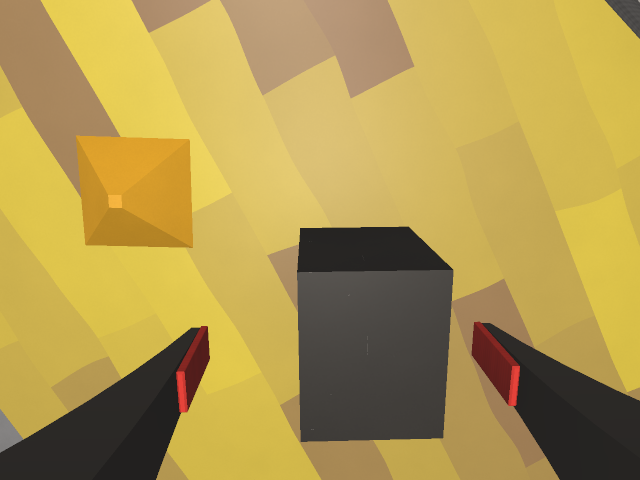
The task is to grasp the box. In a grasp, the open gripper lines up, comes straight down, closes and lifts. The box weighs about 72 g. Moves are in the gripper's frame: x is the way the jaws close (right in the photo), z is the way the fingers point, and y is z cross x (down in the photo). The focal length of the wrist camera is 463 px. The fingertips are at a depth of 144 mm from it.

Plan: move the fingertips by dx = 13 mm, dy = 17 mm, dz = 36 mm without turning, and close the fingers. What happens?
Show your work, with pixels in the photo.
Open fingertips: (263, 341) and (470, 338)
Their height above the table: 64 mm
Way in: clear.
The fingers overlap it by 12 mm from their tips.
Width at the pads: 55 mm
Once gripped, the pads press on it head-on.
Weight: about 72 g
Center of mass: (362, 319), 3 mm horizontally from the middle of where it's gripped
The pads can hold that.
Answer: It's held firmly, and lifts cleanly.

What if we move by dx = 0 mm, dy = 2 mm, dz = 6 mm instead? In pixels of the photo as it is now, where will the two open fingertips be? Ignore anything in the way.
(213, 339) and (465, 335)

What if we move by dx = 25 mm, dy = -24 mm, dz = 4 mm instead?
(289, 263) and (553, 260)

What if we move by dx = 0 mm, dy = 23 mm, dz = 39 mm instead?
(232, 351) and (434, 348)
